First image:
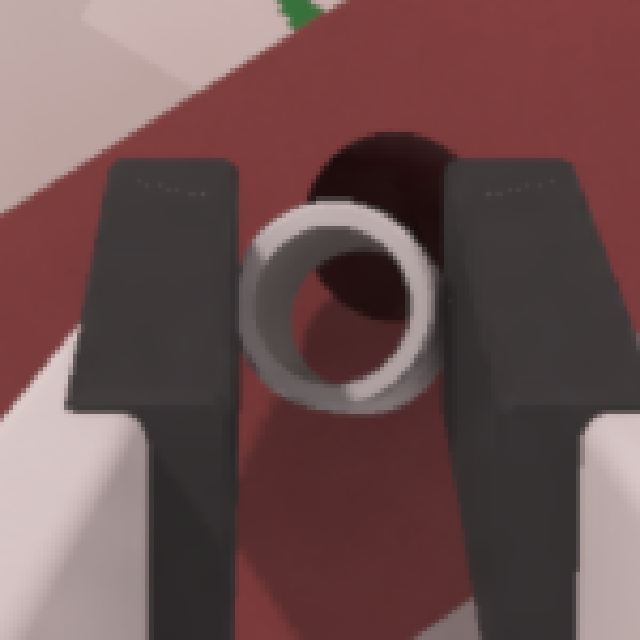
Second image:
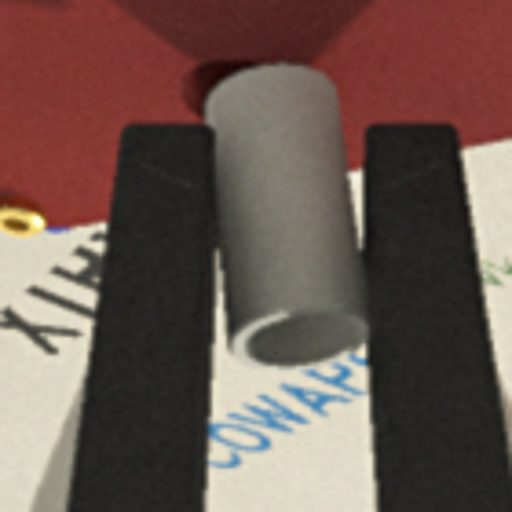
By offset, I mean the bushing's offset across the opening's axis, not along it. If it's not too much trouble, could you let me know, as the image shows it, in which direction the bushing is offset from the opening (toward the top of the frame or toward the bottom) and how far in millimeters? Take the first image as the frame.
Toward the bottom of the frame, 7 mm
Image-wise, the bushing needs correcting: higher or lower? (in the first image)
Higher
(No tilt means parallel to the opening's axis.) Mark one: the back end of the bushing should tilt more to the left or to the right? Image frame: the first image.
right
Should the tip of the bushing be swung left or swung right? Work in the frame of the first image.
It should be swung left.
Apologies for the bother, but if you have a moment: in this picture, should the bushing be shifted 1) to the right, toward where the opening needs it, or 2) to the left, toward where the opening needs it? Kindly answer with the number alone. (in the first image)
1
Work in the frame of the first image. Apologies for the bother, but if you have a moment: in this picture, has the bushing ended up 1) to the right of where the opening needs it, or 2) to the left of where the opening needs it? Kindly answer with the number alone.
2
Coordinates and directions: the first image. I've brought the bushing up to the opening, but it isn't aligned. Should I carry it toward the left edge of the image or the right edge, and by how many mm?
The right edge, 3 mm
